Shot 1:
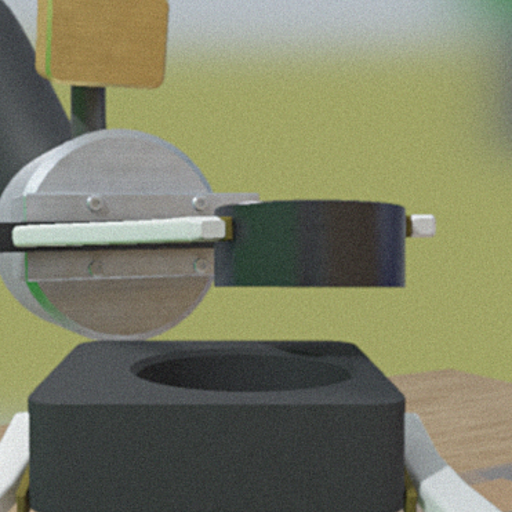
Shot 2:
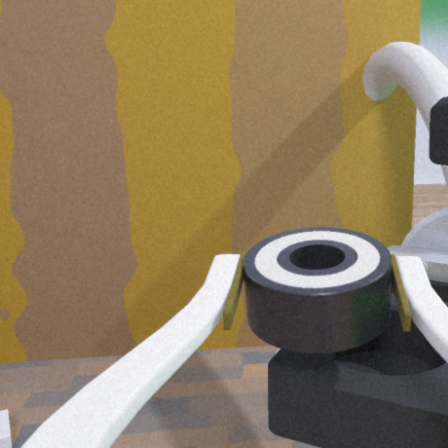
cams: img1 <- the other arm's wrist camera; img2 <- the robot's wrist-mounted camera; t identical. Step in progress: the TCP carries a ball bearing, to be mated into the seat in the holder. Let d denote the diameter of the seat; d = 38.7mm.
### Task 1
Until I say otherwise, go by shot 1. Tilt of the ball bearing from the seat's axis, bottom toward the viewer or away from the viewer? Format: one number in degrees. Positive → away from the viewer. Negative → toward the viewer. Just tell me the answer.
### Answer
-6
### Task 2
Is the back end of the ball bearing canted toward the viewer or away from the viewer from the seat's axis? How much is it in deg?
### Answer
6° away
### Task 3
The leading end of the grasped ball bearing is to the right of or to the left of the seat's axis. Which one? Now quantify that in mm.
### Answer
12.2 mm right
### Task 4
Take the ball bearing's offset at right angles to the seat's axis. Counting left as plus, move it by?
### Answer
12.2 mm
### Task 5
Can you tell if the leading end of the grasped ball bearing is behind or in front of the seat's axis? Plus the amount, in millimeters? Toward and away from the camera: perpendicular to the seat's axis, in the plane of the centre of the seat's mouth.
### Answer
17.8 mm behind
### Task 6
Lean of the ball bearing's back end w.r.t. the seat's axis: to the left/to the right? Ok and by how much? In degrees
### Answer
0°
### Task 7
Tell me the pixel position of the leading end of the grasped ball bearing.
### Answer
(308, 287)
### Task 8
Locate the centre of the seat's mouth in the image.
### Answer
(243, 367)
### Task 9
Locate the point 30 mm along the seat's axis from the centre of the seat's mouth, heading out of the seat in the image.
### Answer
(244, 200)
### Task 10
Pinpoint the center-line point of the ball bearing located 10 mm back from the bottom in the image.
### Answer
(308, 237)
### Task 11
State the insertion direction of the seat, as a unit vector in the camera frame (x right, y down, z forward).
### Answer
[0.00, 1.00, 0.08]
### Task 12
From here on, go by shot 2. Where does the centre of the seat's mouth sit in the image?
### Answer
(384, 335)
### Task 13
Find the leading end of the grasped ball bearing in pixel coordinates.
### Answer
(319, 310)
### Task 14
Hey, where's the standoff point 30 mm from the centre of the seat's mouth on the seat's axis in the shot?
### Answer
(387, 234)
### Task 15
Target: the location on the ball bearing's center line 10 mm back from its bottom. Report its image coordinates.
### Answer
(317, 276)
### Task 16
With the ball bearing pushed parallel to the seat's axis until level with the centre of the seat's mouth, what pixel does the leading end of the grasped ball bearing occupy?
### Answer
(318, 354)
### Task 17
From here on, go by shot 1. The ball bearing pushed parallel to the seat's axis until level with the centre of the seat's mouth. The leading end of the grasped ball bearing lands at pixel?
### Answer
(308, 350)
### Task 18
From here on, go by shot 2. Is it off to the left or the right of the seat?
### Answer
left
